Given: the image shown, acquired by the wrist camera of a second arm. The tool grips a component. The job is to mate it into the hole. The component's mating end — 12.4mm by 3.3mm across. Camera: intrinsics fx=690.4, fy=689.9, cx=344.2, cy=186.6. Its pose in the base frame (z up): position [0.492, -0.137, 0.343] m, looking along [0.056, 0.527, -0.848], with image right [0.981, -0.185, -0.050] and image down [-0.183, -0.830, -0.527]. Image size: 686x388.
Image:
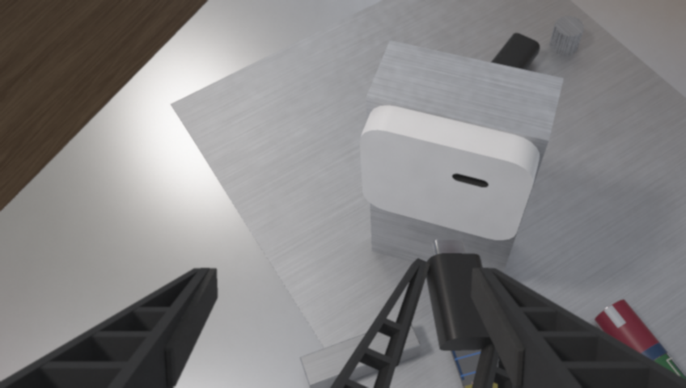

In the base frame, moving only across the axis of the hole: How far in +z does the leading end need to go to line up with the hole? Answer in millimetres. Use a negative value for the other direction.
-0.7
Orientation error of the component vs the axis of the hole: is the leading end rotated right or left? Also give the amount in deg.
26° left
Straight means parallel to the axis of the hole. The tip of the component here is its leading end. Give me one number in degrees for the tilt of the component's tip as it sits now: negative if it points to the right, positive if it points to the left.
+26°
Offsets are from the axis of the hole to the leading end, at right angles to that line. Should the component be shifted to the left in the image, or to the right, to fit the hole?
It should be shifted to the right.
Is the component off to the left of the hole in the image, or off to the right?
It's off to the left.
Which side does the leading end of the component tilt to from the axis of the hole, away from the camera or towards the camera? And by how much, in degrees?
0°
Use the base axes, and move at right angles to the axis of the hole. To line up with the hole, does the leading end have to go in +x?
Yes
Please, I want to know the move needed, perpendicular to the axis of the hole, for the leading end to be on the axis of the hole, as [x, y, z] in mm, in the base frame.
[1.3, -0.7, -0.7]
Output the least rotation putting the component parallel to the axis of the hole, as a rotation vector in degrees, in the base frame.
[-1, 1, -26]
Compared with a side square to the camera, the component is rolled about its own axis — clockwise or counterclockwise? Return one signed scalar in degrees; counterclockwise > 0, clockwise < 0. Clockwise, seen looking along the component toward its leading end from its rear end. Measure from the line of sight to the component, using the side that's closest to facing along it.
-28
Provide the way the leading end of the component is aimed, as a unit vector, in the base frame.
[0.07, 1.00, 0.02]
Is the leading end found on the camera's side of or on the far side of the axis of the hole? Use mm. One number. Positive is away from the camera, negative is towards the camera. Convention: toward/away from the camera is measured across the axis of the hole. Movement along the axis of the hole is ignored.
-0.6
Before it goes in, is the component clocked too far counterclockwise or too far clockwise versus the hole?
clockwise
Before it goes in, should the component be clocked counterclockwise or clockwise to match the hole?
counterclockwise
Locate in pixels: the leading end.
(447, 241)
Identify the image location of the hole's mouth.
(470, 180)
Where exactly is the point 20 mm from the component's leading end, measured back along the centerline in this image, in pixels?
(458, 291)
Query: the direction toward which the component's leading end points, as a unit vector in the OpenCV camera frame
[-0.11, -0.85, 0.51]
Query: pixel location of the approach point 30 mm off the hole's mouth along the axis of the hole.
(450, 246)
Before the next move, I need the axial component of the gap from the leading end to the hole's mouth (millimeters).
28.9
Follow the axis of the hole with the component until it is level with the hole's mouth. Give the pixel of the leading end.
(466, 178)
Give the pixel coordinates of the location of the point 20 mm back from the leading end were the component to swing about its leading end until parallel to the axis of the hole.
(433, 289)
